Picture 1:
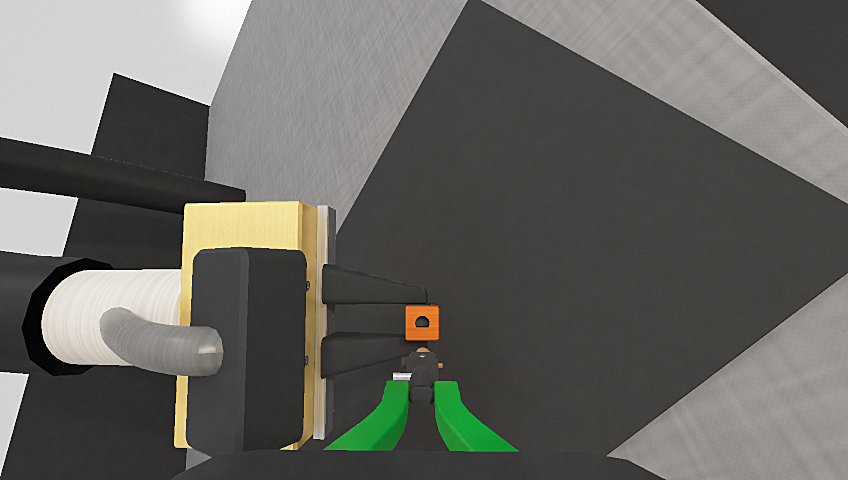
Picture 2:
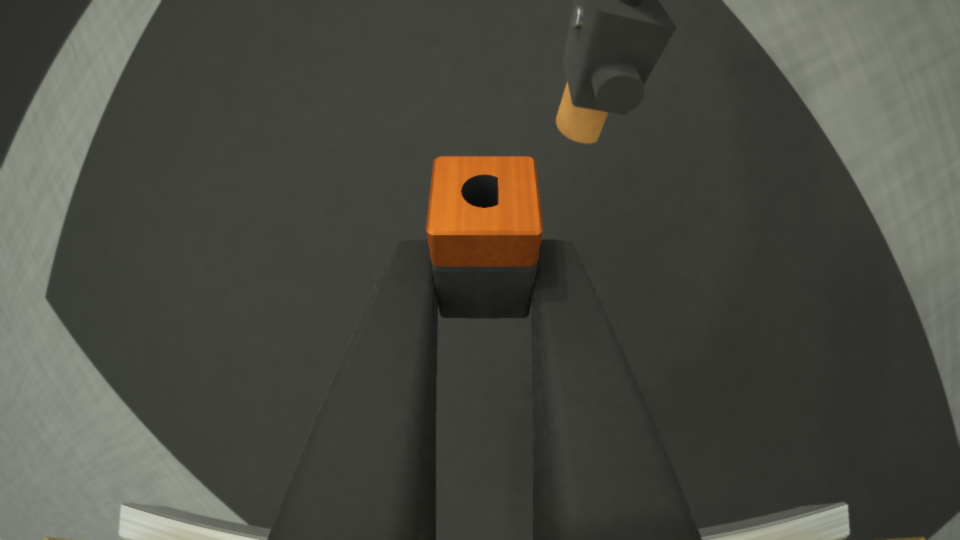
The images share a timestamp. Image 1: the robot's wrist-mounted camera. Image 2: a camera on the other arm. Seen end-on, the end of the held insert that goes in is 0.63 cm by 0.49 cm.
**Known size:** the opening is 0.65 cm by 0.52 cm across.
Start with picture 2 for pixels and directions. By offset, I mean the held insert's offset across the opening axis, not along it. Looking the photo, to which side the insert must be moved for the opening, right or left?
Left

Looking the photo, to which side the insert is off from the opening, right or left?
Right

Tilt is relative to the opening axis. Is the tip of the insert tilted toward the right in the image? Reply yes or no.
no

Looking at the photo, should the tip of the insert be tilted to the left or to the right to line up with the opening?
To the right.

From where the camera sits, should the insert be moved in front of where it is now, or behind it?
in front
